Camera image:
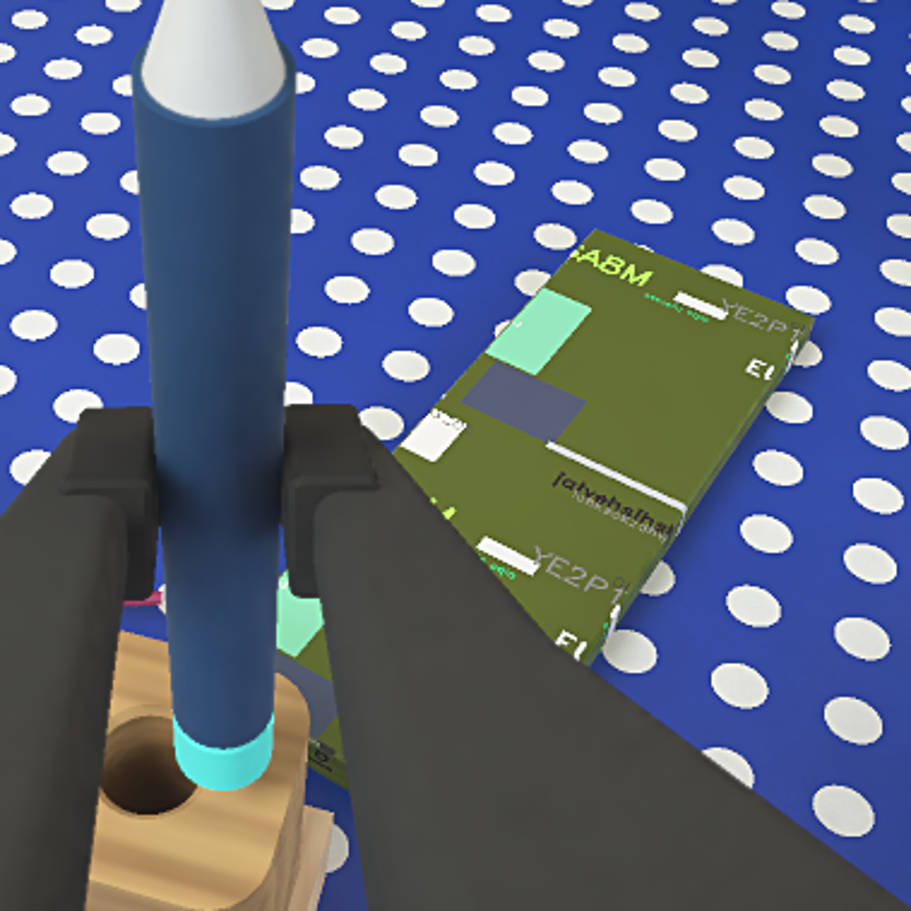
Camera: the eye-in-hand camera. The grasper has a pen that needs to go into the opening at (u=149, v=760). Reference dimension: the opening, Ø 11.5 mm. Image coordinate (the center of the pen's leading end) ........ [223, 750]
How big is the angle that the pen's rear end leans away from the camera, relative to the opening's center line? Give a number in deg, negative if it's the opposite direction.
0
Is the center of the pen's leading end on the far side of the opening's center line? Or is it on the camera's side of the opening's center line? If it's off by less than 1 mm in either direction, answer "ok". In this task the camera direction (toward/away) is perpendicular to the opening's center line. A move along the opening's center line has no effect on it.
camera's side
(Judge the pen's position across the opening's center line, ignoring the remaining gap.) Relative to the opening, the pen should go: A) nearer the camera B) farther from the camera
B
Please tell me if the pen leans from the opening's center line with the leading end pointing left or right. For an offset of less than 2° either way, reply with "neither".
neither
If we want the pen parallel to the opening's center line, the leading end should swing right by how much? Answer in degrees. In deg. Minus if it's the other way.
0
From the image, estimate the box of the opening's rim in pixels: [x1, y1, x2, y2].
[95, 711, 203, 811]
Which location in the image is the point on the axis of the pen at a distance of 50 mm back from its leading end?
[219, 460]
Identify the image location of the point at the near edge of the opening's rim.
[151, 811]
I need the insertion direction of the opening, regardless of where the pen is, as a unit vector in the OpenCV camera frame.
[0.00, 0.63, 0.77]
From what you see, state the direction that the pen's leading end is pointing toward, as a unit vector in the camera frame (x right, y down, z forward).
[0.00, 0.63, 0.77]
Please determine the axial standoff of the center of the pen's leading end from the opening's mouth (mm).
4.5 mm
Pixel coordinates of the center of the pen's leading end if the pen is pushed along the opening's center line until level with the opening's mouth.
[224, 769]
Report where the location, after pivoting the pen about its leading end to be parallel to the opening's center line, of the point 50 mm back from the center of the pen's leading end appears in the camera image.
[219, 460]
